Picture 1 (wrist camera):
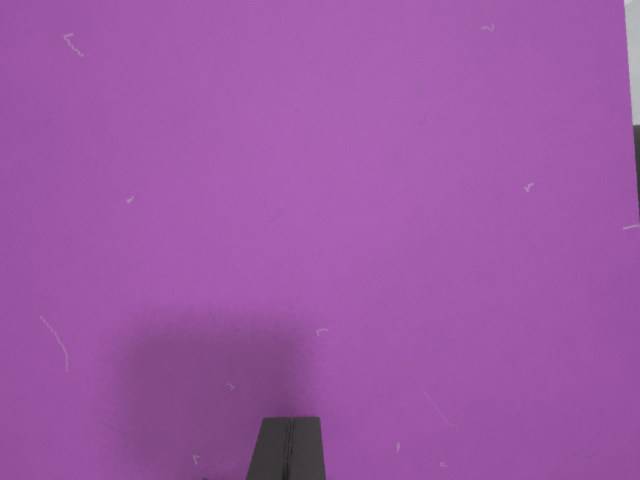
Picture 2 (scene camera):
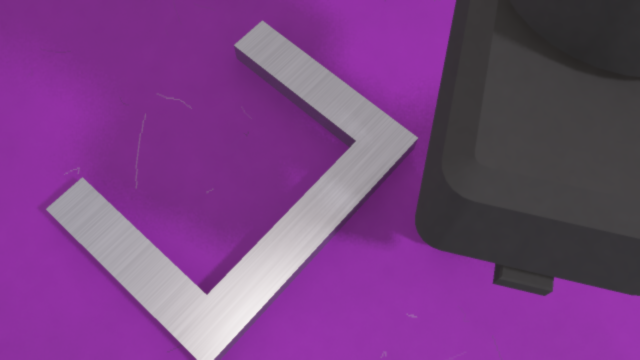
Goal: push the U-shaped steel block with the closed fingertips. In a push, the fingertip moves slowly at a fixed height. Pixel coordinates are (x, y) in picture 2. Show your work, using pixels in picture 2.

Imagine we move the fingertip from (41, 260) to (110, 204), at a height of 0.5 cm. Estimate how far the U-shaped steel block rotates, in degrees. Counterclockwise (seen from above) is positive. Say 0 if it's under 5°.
Center of mass: (259, 194)
Looking along the push, its line passes 4.3 cm left of the center of mass.
Pushing on the left turns it clockwise.
Answer: -11
